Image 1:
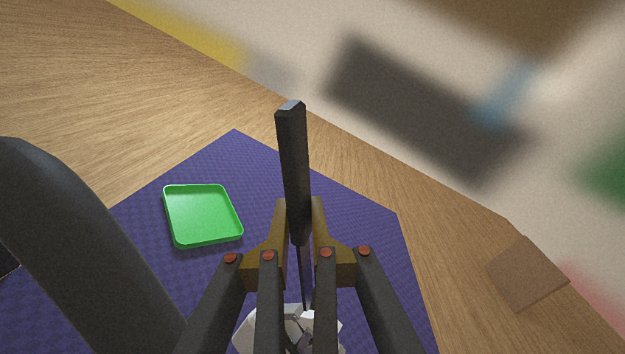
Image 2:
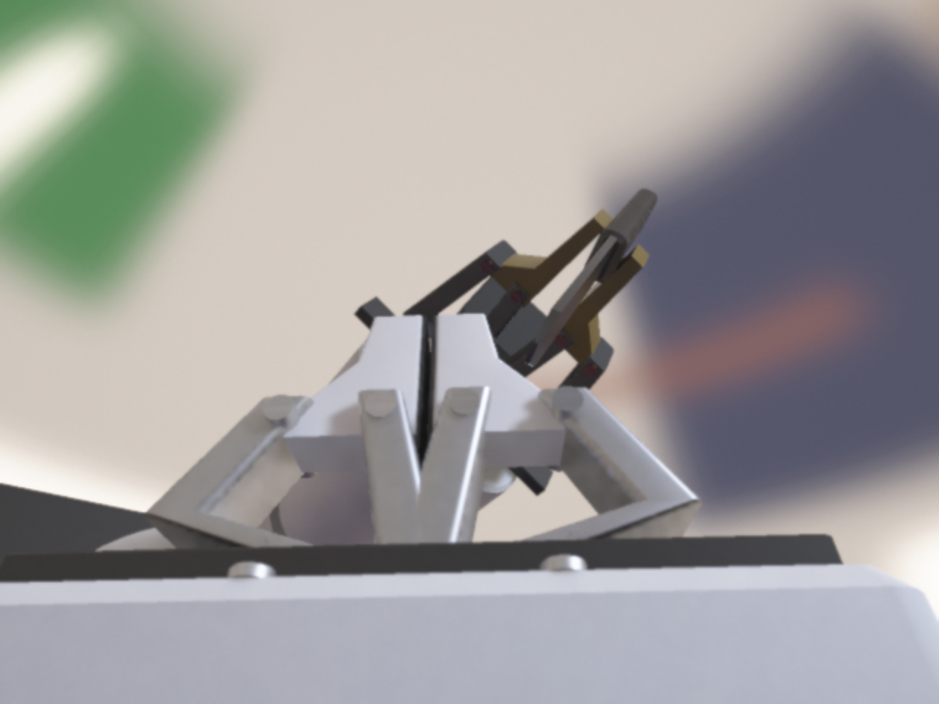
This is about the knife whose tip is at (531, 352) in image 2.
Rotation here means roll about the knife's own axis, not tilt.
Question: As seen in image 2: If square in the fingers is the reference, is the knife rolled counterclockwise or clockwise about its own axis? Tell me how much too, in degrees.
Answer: Counterclockwise, 19 degrees
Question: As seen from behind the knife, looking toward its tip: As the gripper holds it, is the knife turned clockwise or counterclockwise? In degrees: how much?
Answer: Clockwise, 19 degrees
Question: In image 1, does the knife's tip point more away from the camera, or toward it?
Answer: Away
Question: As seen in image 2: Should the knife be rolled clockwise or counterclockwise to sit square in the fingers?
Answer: Clockwise
